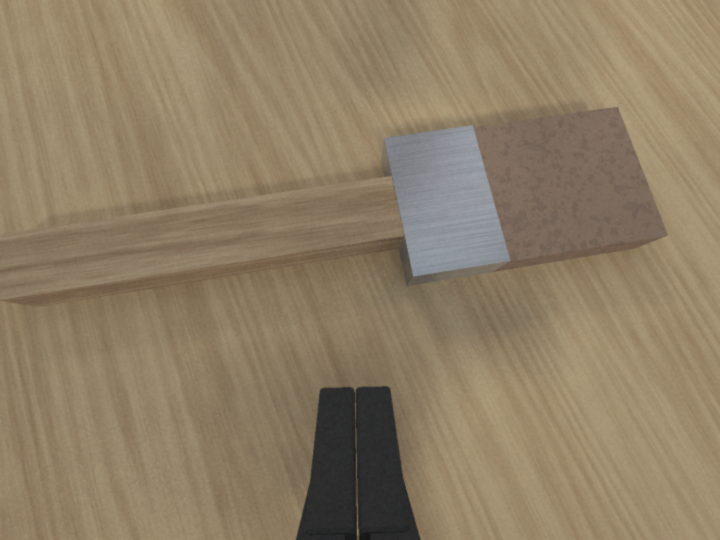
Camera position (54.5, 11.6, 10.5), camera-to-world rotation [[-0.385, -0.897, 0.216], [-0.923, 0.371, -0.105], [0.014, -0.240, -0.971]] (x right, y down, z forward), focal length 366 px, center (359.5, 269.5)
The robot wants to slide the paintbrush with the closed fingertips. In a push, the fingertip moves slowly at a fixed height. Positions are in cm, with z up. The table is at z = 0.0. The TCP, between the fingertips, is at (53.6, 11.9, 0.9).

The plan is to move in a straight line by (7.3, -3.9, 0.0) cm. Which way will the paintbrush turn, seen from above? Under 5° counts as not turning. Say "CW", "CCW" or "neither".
CW

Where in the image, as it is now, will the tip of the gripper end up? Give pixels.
(384, 113)

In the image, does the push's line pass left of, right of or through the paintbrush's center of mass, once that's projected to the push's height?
Left of it
